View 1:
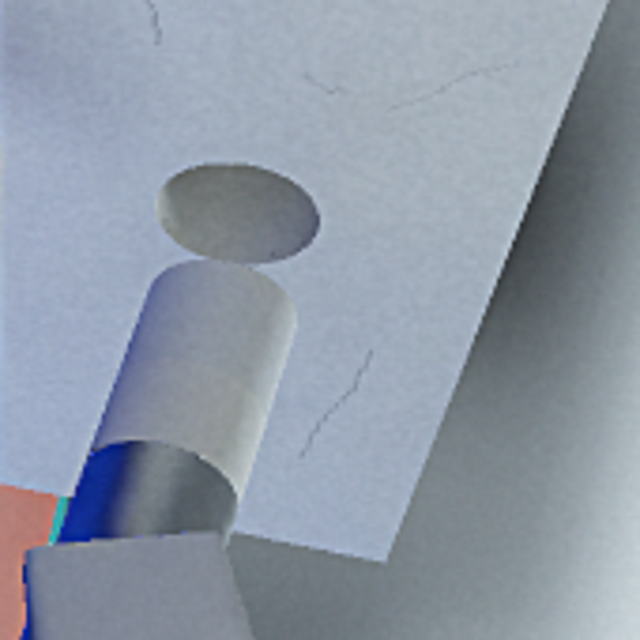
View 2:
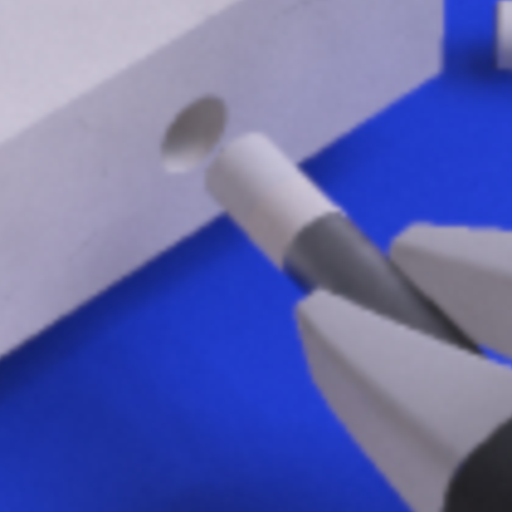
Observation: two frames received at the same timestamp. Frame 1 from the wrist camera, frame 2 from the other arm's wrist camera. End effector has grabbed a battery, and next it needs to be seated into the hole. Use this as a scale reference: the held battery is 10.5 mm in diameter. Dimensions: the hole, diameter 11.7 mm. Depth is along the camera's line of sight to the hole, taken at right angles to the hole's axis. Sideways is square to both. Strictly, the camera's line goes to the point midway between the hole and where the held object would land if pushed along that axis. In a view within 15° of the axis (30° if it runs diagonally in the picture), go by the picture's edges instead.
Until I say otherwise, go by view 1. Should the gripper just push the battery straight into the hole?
Not yet. Tilt the battery's rear end 4° to the right and 5° further from the camera, pivoting on its tip. Move the battery 0.7 mm to the left. Then guide it straight in.
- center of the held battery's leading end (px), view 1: (222, 306)
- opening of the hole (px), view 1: (235, 215)
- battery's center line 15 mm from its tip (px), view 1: (166, 469)
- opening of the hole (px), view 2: (194, 134)
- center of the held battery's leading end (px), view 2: (235, 164)
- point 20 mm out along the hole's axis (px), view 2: (298, 215)
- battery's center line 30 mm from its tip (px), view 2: (382, 312)
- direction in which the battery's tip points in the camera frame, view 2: [-0.55, -0.58, 0.61]
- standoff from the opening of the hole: 8.3 mm
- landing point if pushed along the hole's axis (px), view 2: (193, 131)
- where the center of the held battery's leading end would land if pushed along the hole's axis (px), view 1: (245, 215)
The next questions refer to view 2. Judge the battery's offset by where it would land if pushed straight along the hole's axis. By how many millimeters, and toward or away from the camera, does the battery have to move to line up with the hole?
0.6 mm away from the camera.
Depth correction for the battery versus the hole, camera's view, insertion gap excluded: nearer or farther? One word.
farther
